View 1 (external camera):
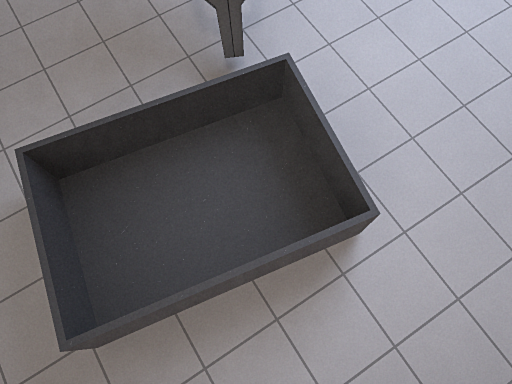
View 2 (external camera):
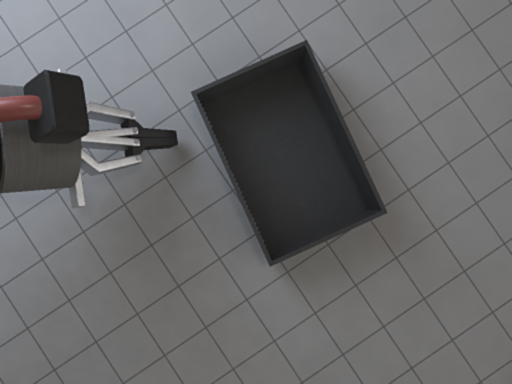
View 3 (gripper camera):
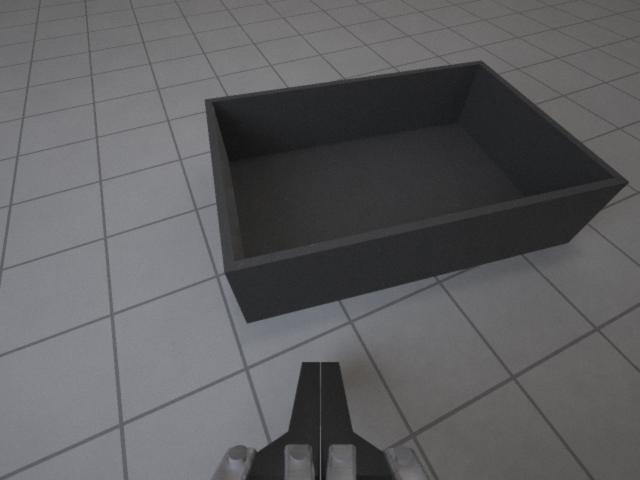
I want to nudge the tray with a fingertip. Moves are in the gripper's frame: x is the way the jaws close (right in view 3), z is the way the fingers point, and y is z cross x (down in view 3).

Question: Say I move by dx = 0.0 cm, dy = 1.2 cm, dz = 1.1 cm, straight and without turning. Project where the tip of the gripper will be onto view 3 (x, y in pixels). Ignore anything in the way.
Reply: (320, 393)

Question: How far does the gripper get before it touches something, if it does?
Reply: About 0.6 cm
